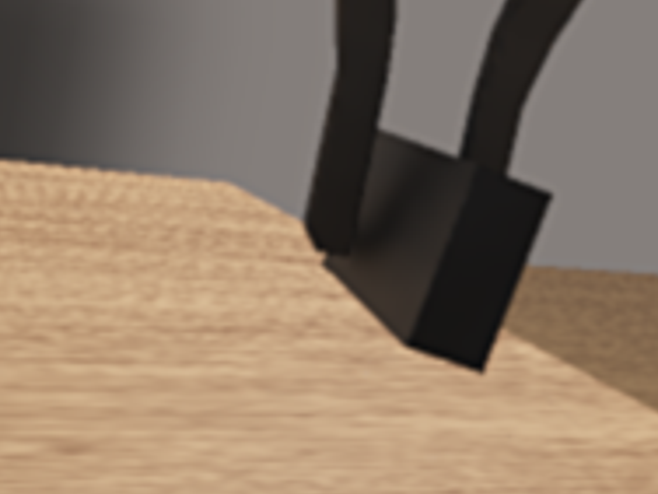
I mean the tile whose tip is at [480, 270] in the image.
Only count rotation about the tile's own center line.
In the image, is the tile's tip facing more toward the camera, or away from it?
Toward

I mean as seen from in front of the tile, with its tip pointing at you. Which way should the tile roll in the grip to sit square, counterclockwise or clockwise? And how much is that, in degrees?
11.5° counterclockwise

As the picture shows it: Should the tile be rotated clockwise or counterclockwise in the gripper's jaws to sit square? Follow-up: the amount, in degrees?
11.5° counterclockwise

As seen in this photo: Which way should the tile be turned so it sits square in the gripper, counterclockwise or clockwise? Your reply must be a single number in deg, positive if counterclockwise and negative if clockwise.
+11.5
